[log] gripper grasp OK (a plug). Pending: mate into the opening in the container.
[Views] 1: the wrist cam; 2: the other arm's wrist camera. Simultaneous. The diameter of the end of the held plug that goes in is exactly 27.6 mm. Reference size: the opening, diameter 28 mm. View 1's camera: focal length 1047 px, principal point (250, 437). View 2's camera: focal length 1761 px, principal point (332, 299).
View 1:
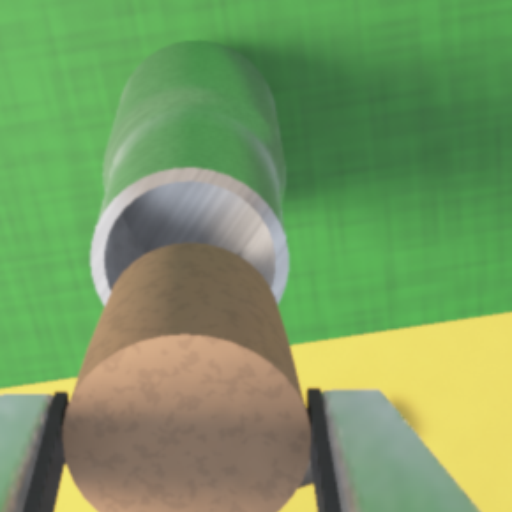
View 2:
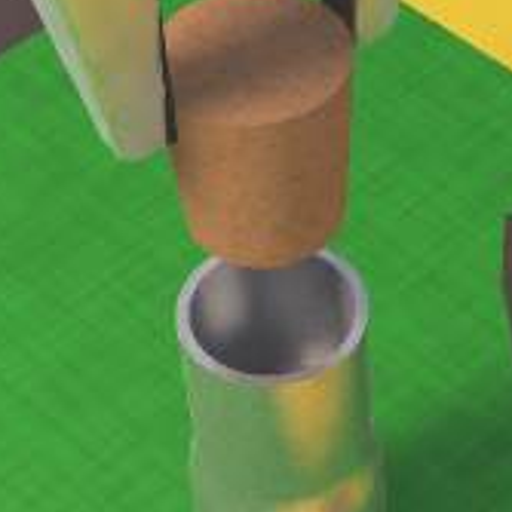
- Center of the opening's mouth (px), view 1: (190, 265)
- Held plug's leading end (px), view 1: (192, 325)
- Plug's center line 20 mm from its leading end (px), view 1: (189, 394)
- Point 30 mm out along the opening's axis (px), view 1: (185, 350)
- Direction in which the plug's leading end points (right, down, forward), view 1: [-0.03, -0.53, 0.85]
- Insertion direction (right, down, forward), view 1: [-0.03, -0.53, 0.85]
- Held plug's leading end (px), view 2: (265, 207)
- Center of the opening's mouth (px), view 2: (272, 309)
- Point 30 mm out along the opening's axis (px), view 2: (260, 184)
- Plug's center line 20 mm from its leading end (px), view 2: (257, 115)
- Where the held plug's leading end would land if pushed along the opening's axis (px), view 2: (274, 304)
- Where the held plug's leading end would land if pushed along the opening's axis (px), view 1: (195, 260)

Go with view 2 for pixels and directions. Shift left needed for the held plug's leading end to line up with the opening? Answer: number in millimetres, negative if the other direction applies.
0.4

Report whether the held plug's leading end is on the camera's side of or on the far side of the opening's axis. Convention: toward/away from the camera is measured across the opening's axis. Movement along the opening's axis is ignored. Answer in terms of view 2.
Far side

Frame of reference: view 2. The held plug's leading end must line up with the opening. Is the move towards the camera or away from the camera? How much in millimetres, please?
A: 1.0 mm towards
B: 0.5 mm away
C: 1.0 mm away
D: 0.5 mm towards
A

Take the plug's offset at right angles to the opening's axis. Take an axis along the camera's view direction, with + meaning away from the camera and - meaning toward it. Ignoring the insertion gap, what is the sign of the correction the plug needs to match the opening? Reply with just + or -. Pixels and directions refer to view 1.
+

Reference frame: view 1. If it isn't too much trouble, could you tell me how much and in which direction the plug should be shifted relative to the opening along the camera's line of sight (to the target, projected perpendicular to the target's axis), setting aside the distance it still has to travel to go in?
0.8 mm away from the camera
